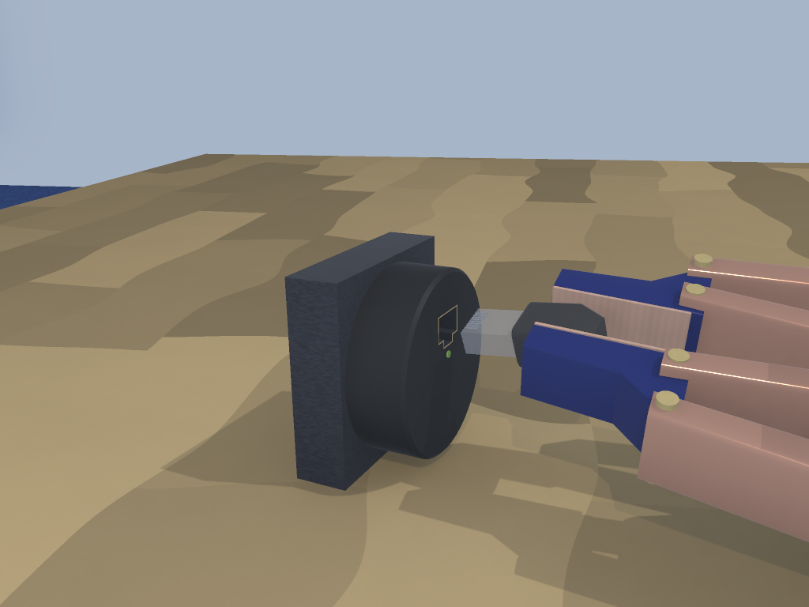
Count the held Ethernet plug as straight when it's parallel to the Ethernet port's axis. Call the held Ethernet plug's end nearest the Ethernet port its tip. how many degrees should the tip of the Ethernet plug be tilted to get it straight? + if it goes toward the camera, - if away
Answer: +5.5°
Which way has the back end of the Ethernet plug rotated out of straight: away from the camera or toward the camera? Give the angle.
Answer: Toward the camera, 5.5°
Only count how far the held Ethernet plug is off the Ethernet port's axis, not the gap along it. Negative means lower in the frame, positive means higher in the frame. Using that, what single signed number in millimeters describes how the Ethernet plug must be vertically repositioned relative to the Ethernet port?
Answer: +0.7 mm
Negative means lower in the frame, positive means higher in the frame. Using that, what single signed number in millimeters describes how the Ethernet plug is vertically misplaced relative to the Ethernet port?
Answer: -0.7 mm
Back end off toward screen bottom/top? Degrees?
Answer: Toward screen top, 4.4°
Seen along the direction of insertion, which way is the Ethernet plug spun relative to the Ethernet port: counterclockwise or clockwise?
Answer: It's spun counterclockwise.
